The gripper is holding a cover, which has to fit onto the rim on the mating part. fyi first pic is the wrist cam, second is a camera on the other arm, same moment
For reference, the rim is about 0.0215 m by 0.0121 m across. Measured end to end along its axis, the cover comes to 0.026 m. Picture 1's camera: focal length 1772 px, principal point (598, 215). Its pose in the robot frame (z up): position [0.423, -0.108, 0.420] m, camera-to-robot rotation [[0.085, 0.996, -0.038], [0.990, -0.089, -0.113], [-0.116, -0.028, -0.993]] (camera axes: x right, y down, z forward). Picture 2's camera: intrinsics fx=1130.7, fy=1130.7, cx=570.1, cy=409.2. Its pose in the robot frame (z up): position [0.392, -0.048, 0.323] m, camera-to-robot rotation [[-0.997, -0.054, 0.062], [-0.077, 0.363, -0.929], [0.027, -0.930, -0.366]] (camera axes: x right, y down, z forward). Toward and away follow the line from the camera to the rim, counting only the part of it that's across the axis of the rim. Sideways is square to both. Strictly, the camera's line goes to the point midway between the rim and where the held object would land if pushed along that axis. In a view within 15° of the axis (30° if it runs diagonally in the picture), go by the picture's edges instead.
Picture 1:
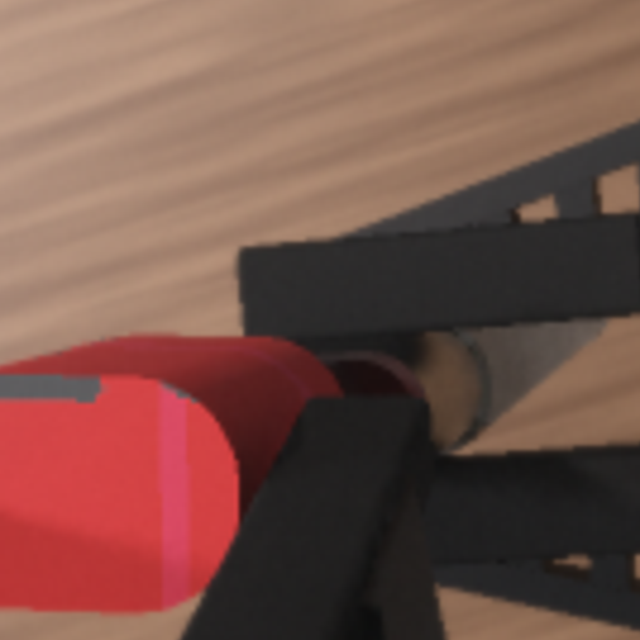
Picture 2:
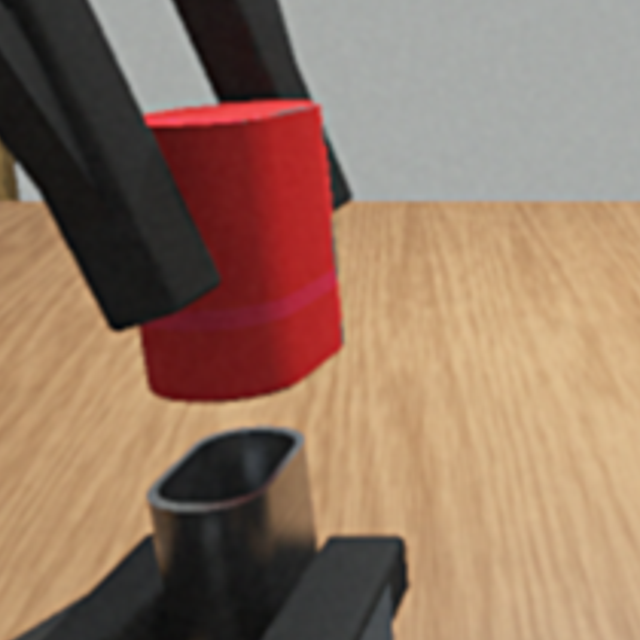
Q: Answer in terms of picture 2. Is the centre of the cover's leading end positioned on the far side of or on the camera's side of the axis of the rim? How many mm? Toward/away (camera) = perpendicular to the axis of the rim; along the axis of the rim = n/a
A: far side, 5 mm

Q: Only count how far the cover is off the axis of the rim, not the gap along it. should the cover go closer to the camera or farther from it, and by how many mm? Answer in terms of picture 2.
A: closer to the camera, 5 mm

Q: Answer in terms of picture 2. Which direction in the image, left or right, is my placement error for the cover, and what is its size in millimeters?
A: Right, 4 mm

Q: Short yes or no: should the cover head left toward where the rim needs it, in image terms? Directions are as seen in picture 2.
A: Yes

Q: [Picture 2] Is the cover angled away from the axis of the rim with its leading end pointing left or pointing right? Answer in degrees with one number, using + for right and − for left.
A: -0.5

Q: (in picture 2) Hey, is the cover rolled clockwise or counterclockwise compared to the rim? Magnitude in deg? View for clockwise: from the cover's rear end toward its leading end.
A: clockwise, 5.1 deg
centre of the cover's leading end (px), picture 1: (199, 432)
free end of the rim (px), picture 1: (305, 427)
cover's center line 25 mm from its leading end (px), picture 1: (59, 492)
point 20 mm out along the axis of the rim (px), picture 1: (227, 469)
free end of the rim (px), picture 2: (229, 464)
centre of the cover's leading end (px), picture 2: (252, 365)
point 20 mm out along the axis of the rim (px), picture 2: (200, 272)
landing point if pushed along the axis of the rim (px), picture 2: (262, 441)
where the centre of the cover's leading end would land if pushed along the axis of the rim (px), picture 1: (234, 416)
